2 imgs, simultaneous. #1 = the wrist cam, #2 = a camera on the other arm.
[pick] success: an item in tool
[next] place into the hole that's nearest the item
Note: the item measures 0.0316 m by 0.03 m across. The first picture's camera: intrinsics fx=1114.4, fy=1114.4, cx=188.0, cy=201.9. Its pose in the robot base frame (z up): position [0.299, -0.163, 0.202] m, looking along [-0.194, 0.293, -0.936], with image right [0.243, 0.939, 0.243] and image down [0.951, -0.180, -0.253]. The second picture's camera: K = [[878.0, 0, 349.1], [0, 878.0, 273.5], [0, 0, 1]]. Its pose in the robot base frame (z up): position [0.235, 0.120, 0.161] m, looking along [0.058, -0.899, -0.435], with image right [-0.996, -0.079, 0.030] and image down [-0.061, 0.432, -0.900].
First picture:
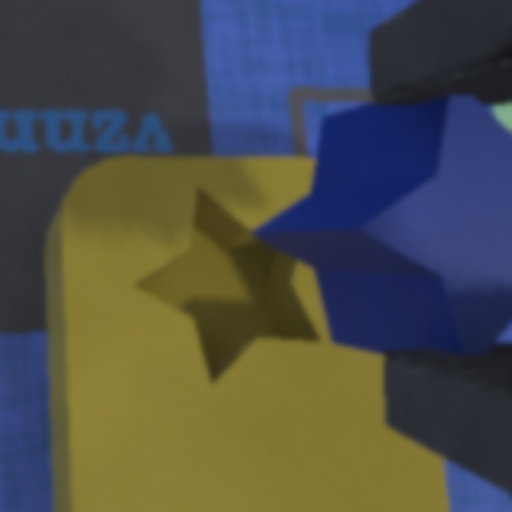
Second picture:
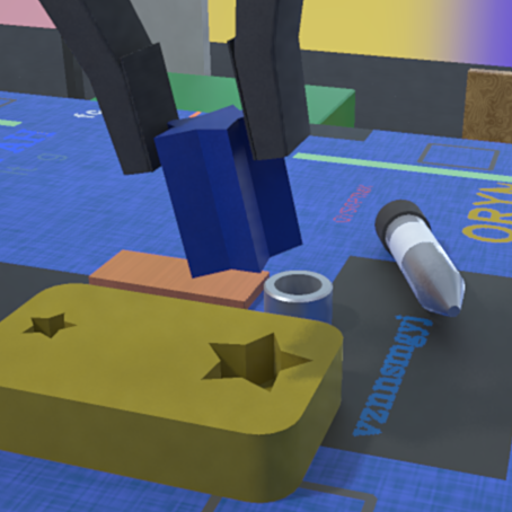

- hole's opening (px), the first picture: (236, 283)
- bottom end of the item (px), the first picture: (361, 228)
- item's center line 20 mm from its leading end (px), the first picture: (426, 226)
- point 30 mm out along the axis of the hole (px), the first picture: (294, 244)
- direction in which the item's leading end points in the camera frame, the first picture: [-0.25, 0.04, 0.97]
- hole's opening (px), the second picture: (253, 360)
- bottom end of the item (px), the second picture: (243, 256)
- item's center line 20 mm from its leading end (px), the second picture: (226, 186)
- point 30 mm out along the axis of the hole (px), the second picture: (251, 269)
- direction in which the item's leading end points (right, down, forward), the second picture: [0.18, 0.91, 0.37]
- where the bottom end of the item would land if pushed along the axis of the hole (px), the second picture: (246, 373)
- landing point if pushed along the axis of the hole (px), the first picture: (276, 279)

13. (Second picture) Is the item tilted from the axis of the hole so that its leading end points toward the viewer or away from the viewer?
toward

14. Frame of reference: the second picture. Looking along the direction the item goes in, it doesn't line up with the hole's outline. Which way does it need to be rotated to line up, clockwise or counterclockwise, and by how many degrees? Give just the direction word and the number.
clockwise 2

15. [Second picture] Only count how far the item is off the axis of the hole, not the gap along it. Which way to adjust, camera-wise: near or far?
Far.

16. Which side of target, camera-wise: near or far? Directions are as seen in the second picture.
Near.

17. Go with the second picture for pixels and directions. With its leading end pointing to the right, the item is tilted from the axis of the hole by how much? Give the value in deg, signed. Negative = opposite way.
+11

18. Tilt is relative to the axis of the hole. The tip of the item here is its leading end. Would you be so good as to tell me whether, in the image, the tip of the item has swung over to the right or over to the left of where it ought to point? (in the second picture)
It has swung 11° over to the right.
